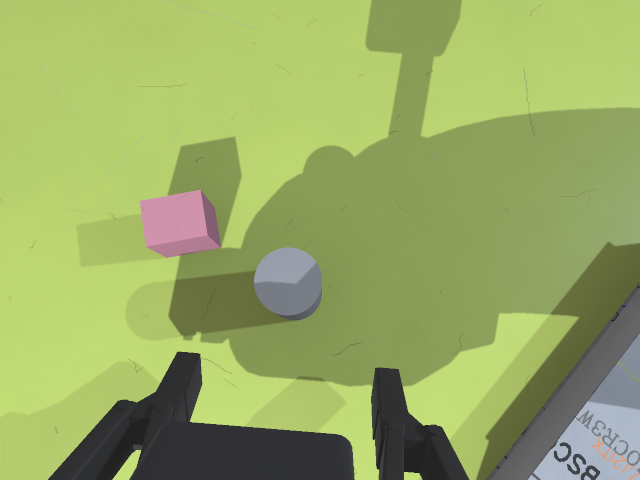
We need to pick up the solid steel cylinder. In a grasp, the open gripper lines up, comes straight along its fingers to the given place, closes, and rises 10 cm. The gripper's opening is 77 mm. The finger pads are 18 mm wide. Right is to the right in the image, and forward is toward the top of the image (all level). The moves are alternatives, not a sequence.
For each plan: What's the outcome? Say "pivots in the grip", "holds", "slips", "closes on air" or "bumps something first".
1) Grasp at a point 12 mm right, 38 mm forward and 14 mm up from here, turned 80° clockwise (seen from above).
holds
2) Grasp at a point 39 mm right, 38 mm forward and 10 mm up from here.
bumps something first
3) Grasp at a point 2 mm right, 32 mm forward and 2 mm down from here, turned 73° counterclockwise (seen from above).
holds
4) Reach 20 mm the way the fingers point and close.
closes on air
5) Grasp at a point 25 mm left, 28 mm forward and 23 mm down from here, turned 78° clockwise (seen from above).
bumps something first
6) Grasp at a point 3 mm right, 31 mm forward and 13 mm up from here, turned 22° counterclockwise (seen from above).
holds
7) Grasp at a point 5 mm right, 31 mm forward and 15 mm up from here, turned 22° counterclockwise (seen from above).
holds
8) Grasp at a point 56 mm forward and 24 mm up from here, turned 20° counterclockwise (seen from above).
holds
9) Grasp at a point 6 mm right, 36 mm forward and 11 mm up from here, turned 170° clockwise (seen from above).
holds
